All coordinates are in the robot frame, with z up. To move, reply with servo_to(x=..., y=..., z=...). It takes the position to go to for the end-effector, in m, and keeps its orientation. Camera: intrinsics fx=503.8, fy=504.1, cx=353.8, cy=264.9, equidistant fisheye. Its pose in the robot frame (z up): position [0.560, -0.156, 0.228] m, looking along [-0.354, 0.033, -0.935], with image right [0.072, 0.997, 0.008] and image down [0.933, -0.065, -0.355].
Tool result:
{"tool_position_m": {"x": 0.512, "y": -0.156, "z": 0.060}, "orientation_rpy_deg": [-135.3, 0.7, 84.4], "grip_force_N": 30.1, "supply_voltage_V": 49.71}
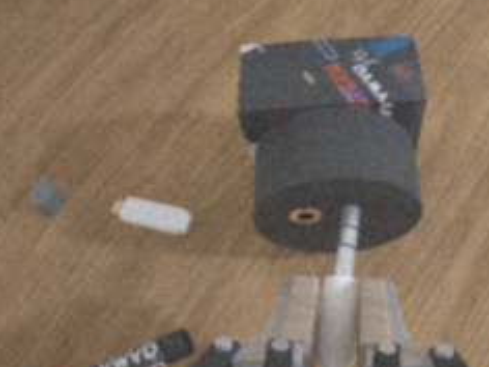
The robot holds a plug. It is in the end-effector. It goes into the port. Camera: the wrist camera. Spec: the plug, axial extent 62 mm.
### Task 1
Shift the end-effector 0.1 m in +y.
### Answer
servo_to(x=0.512, y=-0.056, z=0.060)

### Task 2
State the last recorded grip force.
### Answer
30.1 N
